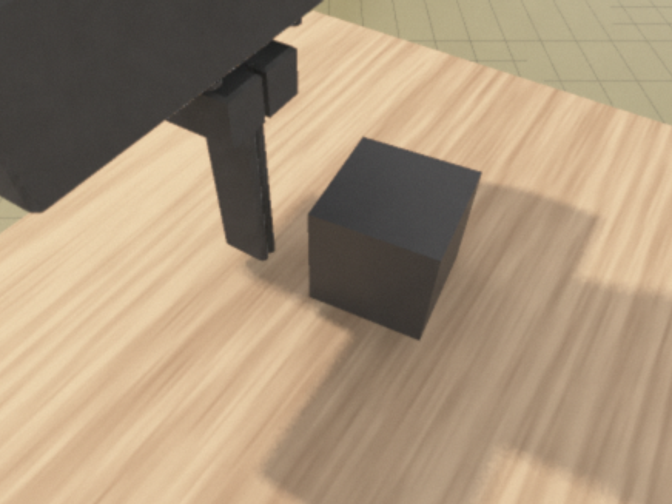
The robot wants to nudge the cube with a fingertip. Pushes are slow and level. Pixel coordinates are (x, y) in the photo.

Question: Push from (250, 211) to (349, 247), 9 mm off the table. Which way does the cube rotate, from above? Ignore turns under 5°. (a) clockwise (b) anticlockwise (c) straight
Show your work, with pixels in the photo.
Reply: In the photo, it goes mostly right.
The center of mass is at (391, 238). Projected to the push's height, it's at (387, 260).
The push's line passes through the center of mass.
Pushing right, through the center of mass, slides it with almost no turn.
Answer: c
